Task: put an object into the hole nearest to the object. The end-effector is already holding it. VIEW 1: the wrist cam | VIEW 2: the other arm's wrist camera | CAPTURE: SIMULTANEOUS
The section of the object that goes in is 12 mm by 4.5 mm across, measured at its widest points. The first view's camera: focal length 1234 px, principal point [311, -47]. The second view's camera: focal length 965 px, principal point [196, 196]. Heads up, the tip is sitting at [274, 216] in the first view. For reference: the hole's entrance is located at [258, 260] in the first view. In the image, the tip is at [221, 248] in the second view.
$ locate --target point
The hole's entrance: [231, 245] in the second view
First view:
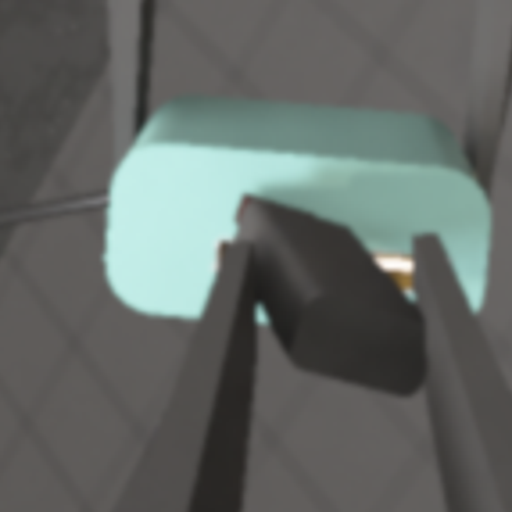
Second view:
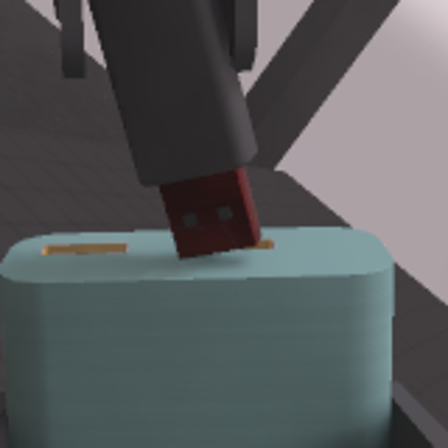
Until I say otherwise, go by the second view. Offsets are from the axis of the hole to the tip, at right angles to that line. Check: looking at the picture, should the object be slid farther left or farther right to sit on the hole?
Farther right
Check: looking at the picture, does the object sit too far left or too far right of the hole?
Too far left
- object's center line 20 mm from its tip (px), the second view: [185, 116]
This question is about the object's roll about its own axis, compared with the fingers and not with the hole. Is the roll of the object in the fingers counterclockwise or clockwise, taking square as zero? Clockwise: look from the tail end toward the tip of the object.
clockwise
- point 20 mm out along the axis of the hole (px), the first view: [251, 307]
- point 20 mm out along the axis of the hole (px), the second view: [229, 115]
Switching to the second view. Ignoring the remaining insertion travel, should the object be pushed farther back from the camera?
Yes.
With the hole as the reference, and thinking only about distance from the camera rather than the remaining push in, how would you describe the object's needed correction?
Further from the camera
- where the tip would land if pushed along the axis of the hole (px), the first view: [275, 213]
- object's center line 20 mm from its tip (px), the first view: [304, 260]
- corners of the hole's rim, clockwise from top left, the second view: [190, 241], [271, 239], [274, 248], [190, 250]
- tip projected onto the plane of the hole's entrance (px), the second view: [221, 258]
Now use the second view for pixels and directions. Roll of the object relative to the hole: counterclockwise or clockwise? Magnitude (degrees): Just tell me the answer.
15.3° clockwise
